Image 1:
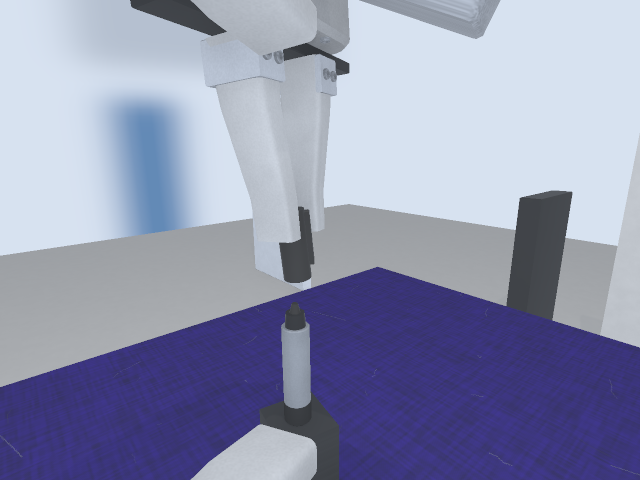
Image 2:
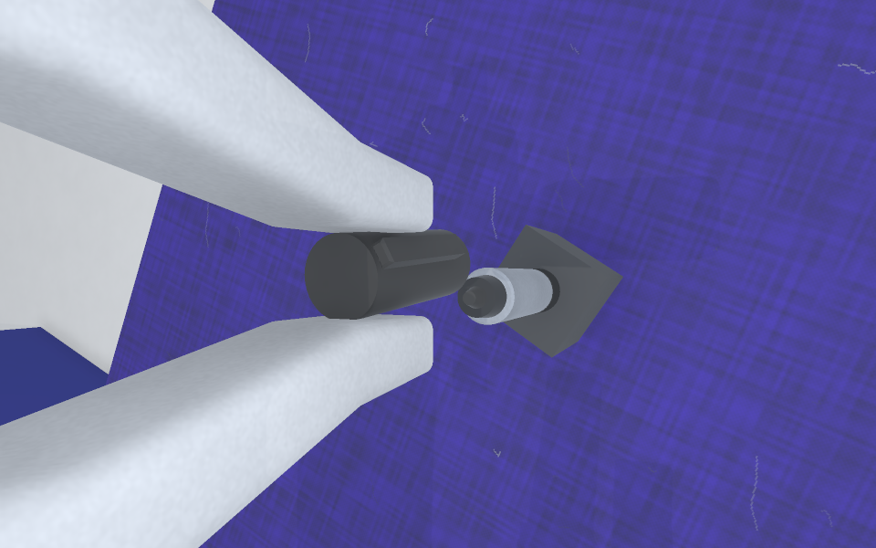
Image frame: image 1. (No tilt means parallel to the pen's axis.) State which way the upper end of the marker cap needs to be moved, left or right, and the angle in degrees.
Right, 5 degrees
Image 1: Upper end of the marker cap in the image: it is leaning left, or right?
left
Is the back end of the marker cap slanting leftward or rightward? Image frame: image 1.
It slants leftward.
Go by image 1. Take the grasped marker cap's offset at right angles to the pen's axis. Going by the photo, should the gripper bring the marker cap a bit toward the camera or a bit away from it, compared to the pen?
A bit toward the camera, 8 mm.
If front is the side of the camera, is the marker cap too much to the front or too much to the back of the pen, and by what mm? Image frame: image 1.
Too much to the back, 8 mm.
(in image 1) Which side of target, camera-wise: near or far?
Far.
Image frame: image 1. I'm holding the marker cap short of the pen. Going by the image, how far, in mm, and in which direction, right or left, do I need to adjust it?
2 mm, left
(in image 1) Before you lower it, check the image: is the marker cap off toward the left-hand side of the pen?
No
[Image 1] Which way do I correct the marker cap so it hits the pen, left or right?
left
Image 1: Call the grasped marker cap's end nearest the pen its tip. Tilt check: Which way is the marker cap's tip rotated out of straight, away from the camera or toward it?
The tip is rotated 2° away from the camera.
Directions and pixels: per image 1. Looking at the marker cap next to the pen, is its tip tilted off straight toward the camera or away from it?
Its tip is tilted off away from the camera.
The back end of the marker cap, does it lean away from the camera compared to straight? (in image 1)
No
